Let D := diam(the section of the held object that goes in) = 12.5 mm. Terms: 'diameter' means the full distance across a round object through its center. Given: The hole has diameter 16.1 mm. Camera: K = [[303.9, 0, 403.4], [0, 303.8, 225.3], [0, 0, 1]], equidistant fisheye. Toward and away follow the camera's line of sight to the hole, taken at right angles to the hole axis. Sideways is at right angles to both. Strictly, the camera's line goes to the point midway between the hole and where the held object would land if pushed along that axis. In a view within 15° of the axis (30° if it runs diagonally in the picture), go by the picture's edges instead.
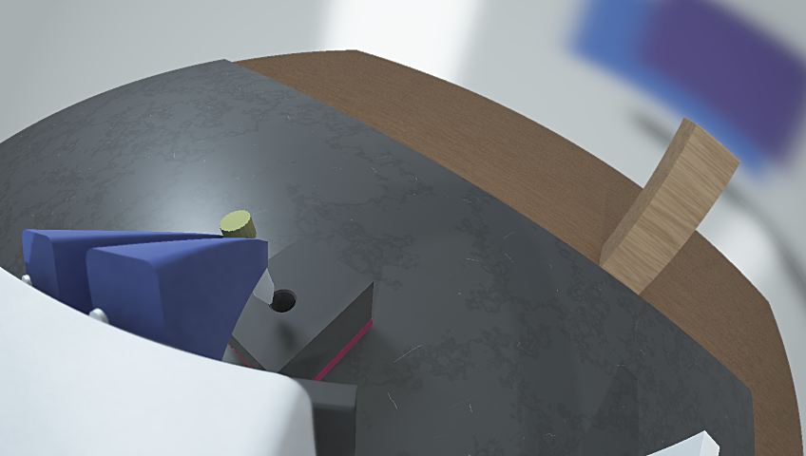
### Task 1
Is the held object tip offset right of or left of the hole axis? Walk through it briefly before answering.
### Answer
Tip at (269, 302), hole at (282, 300)
Gap along the axis ≈ 9.0 mm
Pushed straight in, it lands at (272, 311)
Its miss has a component of 12.4 px left
Scale that way ≈ 1.6 px/mm
Offset = 12.4 / 1.6 = 7.8 mm
Answer: left
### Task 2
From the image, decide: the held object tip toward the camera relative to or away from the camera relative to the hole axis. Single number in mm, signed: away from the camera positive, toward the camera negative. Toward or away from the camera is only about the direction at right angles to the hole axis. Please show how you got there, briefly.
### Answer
Tip at (269, 302), hole at (282, 300)
Gap along the axis ≈ 9.0 mm
Pushed straight in, it lands at (272, 311)
Its miss has a component of 7.6 px toward the camera
Scale that way ≈ 1.29 px/mm
Offset = 7.6 / 1.29 = 5.9 mm
Answer: -5.9
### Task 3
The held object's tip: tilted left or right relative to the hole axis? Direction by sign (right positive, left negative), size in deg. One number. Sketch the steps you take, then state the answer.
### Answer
Tip at (269, 302)
50 mm back along its center line: (240, 235)
If it were straight, that would be at (250, 235)
The difference has a component of 9.8 px left
At about 2.06 px/mm, that's 9.8 / 2.06 = 4.8 mm
Its tail end leans asin(4.8 / 50) = 6° that way, so its tip points right
Answer: 6
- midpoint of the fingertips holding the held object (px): (249, 251)
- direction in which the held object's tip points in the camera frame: [-0.01, 0.79, 0.62]
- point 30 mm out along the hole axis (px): (273, 266)
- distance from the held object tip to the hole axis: 9.7 mm
